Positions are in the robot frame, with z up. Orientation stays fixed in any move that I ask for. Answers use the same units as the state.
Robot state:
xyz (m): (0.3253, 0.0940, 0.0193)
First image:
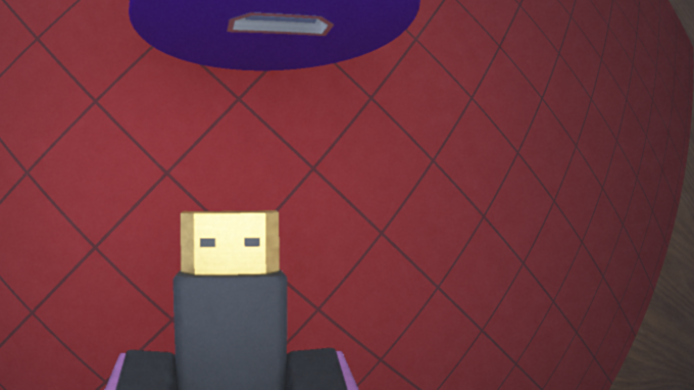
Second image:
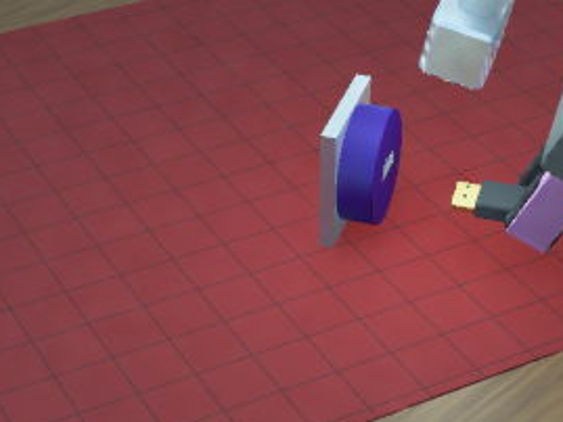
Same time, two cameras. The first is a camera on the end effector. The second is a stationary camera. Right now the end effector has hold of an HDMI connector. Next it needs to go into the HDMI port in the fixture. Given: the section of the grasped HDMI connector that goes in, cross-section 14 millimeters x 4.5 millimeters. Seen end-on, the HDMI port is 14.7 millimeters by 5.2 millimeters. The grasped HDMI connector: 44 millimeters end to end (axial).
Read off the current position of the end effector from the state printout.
(0.3253, 0.0940, 0.0193)
